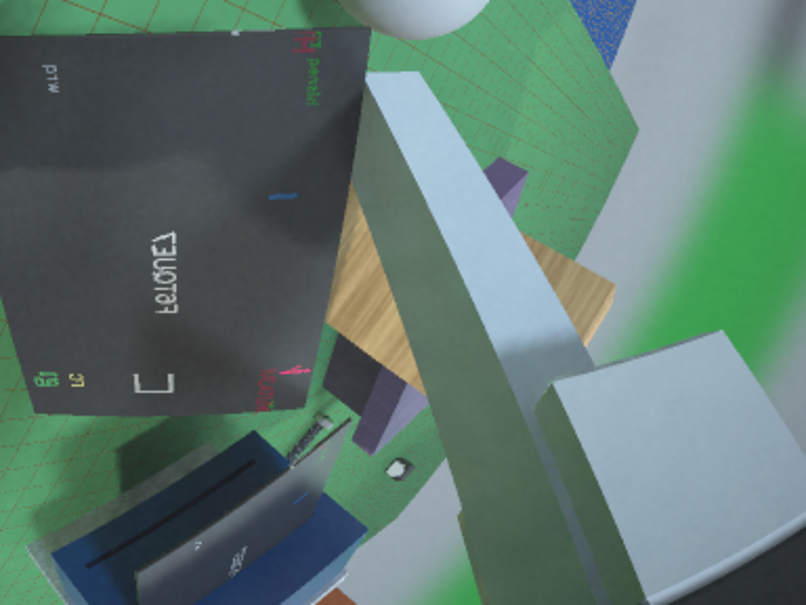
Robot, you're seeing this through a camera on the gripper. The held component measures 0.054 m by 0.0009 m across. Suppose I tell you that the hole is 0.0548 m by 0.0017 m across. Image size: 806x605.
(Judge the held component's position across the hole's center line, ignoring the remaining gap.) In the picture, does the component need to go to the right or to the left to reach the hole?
It needs to go to the right.

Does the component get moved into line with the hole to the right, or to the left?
right

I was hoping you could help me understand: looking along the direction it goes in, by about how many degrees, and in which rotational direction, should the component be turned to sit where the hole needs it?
37° counterclockwise

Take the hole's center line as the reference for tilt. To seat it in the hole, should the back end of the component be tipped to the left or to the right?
right
